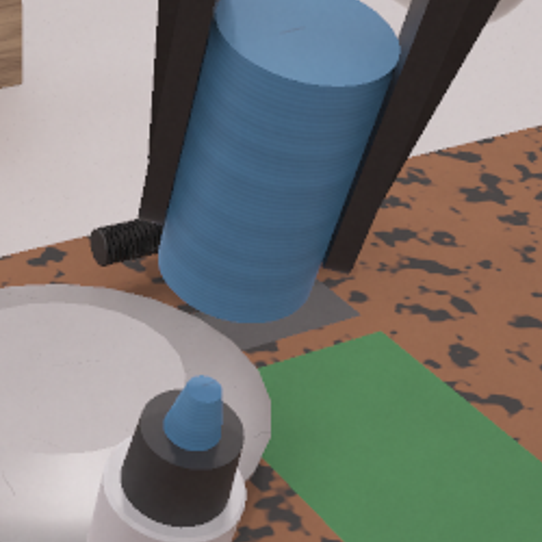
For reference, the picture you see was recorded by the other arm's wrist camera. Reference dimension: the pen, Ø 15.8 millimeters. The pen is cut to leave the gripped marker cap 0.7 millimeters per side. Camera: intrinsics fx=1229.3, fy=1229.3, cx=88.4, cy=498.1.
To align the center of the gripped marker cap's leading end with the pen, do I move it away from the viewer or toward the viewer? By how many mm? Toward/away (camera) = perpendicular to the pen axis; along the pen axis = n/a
5 mm toward
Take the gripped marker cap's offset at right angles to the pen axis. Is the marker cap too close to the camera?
No.
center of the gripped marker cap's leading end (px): (234, 269)
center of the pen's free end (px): (204, 389)
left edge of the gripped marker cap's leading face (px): (159, 247)
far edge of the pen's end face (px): (208, 376)
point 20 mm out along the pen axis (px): (241, 272)
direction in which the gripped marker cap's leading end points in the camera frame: [-0.14, 0.61, 0.78]
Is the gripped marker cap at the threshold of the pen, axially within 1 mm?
no
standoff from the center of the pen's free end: 16 mm
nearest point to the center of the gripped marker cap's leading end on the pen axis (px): (233, 296)
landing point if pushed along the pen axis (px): (206, 362)
